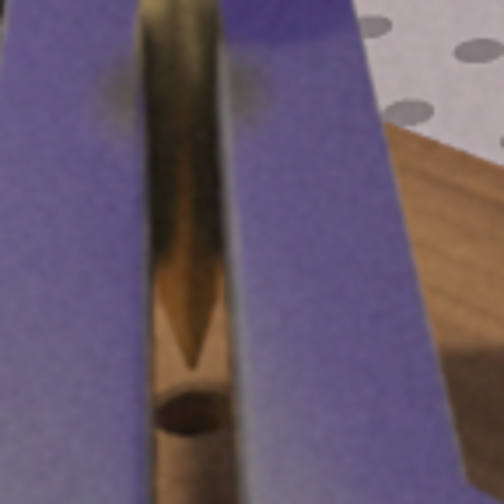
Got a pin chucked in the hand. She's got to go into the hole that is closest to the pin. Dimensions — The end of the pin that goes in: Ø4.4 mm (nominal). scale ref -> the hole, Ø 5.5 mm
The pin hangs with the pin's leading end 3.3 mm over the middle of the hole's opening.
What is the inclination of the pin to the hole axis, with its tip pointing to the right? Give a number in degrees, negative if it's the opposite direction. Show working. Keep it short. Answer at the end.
Tip at [191, 367]
20 mm back along its center line: [182, 107]
If it were straight, that would be at [149, 106]
The difference has a component of 32.6 px to the right
At about 15.97 px/mm, that's 32.6 / 15.97 = 2.0 mm
Its top leans asin(2.0 / 20) = 6° that way, so its tip points to the left
Final answer: -6
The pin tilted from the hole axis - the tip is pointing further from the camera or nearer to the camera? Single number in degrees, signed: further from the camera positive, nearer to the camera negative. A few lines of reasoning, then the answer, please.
If it were straight, the pin would be seen about 56° from end-on
It's seen about 54° from end-on
Its top leans 56 - 54 = 2° nearer to the camera, so its tip points further from the camera
Final answer: 2
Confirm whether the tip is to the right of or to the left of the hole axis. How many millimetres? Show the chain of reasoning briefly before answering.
Tip at [191, 367], hole at [194, 408]
Gap along the axis ≈ 3.3 mm
Pushed straight in, it lands at [198, 408]
Its miss has a component of 3.7 px to the right
Scale that way ≈ 14.95 px/mm
Offset = 3.7 / 14.95 = 0.2 mm
Final answer: 0.2 mm right
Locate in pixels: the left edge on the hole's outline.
[154, 414]
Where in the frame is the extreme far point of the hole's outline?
[190, 384]
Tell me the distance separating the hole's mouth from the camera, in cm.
18.3 cm
